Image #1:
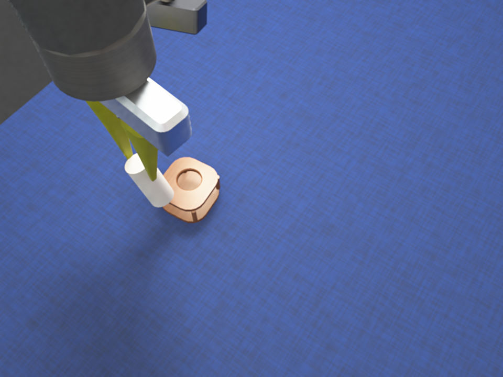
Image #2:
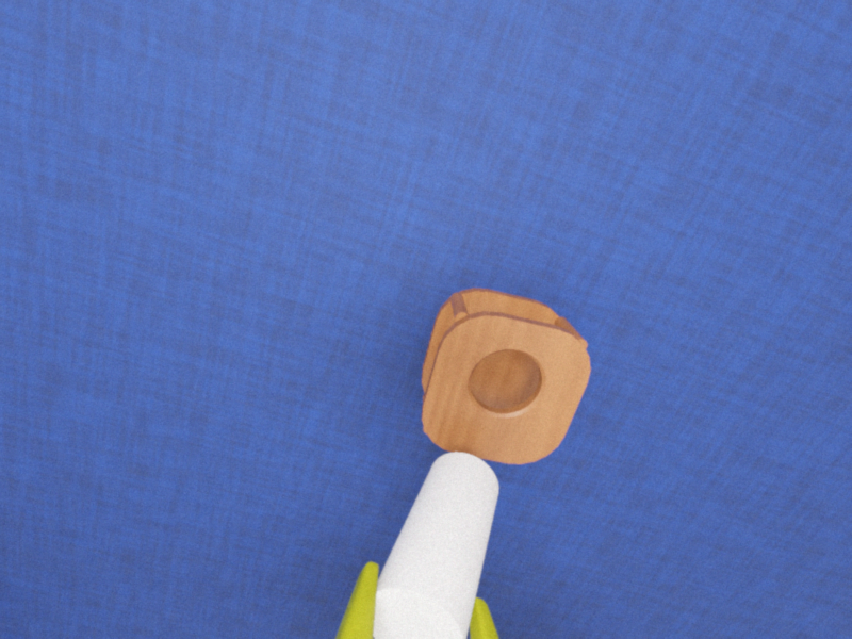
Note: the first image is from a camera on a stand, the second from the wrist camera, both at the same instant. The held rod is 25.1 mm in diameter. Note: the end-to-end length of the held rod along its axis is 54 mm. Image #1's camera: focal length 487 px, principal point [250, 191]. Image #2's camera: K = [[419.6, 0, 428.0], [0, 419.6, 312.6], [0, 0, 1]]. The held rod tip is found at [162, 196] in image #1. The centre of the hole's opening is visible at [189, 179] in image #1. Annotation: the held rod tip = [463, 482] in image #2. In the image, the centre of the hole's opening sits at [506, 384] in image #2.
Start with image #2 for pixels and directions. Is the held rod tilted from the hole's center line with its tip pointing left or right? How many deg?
right, 17°

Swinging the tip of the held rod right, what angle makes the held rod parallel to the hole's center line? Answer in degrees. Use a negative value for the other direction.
-17

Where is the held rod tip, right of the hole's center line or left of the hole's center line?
left

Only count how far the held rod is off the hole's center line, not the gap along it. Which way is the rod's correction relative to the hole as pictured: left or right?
Right

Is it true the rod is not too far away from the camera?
No

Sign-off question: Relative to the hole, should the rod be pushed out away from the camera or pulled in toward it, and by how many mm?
In toward the camera, 28.6 mm

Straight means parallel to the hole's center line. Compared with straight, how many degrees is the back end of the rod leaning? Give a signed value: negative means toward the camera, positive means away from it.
-7°
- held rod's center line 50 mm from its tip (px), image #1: [139, 165]
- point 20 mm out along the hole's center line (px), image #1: [187, 168]
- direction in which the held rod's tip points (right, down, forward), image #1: [0.29, 0.59, 0.75]
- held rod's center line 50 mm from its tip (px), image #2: [417, 615]
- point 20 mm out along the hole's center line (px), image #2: [519, 417]
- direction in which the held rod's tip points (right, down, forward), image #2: [0.30, -0.29, 0.91]
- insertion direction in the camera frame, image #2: [-0.02, -0.35, 0.94]
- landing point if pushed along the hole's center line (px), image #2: [460, 461]
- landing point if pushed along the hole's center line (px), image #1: [164, 202]

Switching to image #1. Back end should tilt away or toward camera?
toward

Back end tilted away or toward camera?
away
